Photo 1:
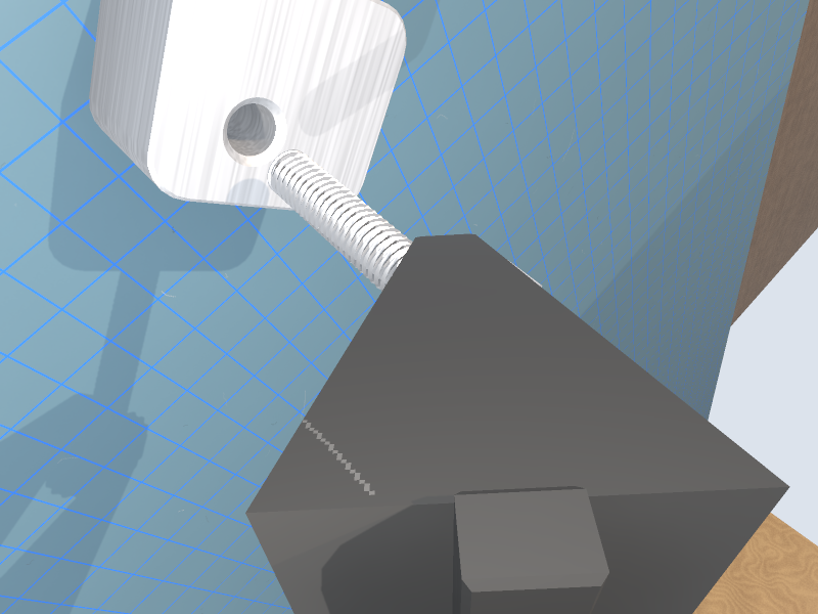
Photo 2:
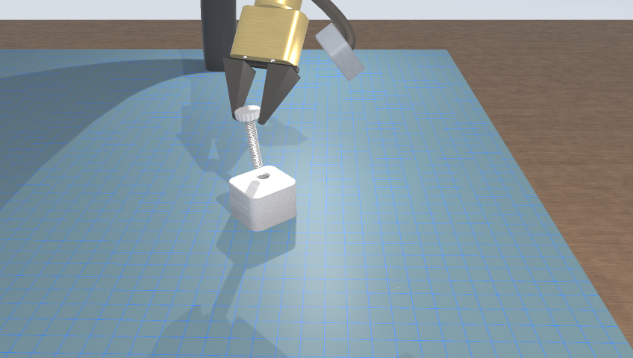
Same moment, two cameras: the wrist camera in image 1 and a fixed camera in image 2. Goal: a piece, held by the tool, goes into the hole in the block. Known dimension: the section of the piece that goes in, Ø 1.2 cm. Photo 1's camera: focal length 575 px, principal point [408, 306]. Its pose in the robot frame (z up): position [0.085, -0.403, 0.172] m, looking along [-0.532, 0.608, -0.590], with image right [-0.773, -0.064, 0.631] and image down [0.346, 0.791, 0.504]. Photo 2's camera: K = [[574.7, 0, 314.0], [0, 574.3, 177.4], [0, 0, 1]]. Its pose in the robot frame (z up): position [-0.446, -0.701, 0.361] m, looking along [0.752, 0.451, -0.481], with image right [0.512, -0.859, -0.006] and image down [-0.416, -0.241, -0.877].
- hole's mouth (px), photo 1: [256, 133]
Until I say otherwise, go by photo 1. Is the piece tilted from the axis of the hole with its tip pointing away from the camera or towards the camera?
towards
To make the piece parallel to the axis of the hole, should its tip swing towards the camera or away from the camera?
away
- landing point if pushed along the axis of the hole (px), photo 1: [264, 154]
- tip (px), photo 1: [288, 171]
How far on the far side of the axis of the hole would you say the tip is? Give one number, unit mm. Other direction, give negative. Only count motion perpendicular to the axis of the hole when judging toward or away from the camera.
5
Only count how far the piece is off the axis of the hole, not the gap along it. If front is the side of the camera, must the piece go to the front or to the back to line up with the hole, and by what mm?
To the front, 5 mm.
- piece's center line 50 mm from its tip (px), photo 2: [250, 125]
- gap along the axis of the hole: 12 mm
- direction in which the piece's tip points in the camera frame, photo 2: [0.12, 0.89, 0.44]
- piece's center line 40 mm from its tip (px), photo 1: [392, 262]
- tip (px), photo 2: [257, 165]
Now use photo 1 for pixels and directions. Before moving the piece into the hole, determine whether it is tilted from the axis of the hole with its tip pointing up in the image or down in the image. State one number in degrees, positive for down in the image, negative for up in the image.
-4
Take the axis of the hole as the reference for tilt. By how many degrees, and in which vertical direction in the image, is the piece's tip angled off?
4° up
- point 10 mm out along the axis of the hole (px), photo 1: [276, 147]
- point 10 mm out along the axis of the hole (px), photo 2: [262, 168]
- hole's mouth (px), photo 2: [262, 175]
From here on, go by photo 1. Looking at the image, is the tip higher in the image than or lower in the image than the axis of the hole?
lower
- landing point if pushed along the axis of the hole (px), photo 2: [258, 175]
